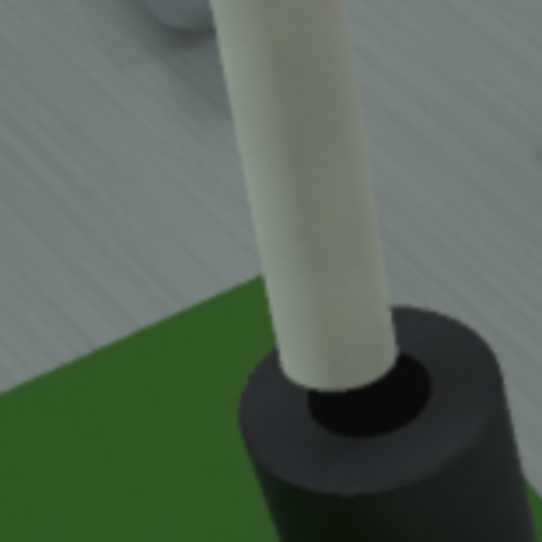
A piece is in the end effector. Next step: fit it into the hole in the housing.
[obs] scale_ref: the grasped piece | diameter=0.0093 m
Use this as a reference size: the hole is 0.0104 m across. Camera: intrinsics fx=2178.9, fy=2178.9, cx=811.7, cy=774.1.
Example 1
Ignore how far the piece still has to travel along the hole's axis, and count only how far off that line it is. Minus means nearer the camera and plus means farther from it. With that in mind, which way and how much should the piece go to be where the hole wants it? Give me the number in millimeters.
-0.8 mm
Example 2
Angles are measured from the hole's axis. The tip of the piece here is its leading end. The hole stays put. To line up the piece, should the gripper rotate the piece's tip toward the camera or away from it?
Rotate the tip 7° away from the camera.
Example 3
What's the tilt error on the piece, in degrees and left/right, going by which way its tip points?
6° left
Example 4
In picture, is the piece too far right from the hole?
No
